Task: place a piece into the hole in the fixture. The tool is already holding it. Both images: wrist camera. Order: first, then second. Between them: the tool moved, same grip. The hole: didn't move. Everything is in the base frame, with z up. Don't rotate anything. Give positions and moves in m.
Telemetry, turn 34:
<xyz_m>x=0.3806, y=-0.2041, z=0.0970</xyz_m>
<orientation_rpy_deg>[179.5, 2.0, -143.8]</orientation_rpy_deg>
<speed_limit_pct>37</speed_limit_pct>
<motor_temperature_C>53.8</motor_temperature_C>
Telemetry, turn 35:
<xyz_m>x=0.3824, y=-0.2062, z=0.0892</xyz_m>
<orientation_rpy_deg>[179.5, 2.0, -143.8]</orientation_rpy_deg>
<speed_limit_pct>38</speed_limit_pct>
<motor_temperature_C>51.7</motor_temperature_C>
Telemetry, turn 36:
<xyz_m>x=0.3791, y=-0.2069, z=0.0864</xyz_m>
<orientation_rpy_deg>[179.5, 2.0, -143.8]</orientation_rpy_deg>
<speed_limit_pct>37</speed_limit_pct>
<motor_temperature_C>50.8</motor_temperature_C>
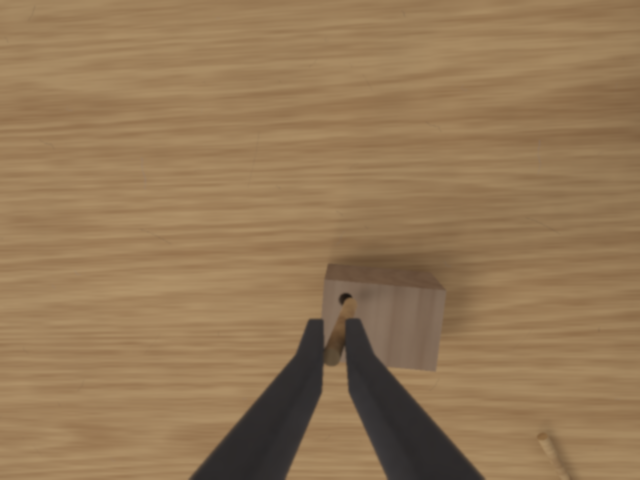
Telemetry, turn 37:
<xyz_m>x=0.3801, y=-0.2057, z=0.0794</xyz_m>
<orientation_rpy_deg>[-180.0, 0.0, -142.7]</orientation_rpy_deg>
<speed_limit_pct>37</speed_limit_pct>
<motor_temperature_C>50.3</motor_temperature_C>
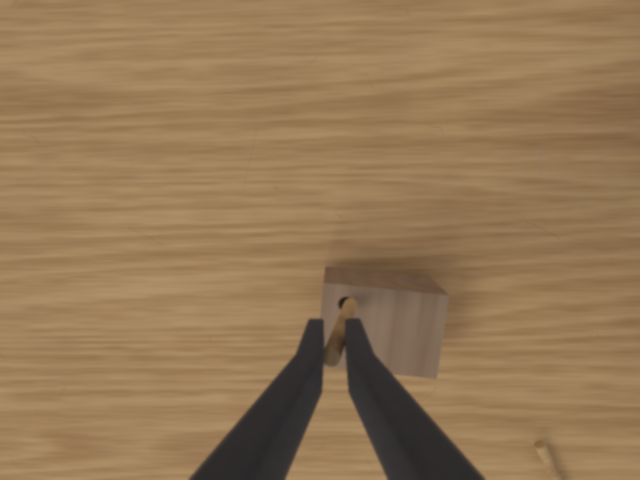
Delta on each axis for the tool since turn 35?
x=-0.0023, y=0.0005, z=-0.0098
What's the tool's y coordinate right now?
-0.2057
